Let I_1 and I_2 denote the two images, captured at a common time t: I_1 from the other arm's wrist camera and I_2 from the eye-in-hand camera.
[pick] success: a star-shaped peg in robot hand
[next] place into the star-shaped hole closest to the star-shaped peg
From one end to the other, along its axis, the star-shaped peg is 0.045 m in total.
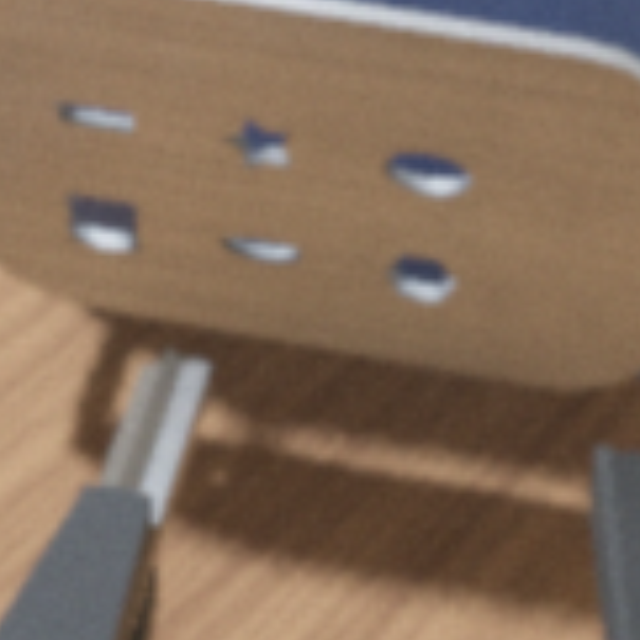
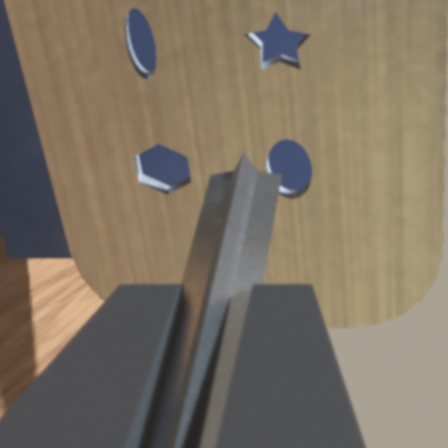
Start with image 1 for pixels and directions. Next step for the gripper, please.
It's lined up and straight, so guide it straight in.
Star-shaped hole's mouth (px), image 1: (259, 145)
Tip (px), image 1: (179, 372)
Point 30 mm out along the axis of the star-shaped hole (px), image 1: (193, 338)
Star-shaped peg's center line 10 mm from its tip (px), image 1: (153, 447)
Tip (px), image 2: (247, 184)
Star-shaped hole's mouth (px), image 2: (278, 44)
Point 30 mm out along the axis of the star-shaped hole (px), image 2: (252, 162)
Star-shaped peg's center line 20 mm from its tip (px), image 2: (222, 299)
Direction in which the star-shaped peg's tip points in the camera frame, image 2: [0.00, -0.63, 0.77]
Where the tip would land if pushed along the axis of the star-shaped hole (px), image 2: (278, 42)
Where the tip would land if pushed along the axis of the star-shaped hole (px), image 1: (257, 145)
